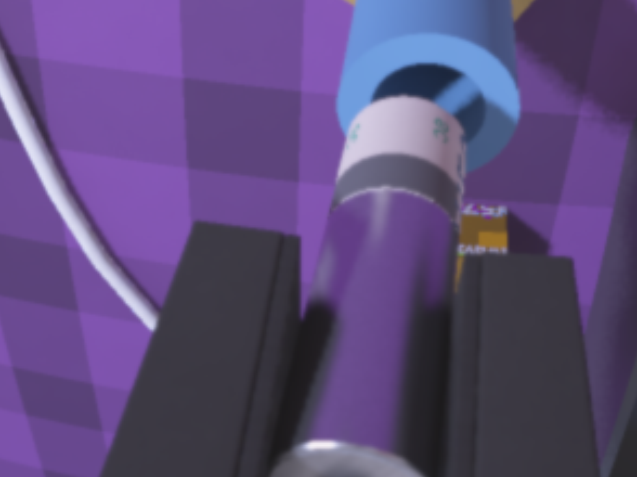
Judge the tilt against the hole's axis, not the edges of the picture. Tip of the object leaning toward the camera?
No
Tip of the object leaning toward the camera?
No
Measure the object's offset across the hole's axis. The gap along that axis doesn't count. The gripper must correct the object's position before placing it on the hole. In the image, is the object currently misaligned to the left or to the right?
To the left
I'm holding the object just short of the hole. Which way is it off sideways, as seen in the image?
Left.
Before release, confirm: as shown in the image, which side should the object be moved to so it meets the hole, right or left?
Right
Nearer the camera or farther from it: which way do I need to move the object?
Farther from it.
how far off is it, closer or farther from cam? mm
closer, 2 mm
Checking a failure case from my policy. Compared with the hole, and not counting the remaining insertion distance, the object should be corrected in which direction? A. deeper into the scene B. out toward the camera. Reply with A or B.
A
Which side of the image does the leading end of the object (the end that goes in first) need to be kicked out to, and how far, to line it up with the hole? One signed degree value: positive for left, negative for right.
2°
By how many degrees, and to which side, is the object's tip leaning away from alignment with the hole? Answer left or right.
2 degrees, right
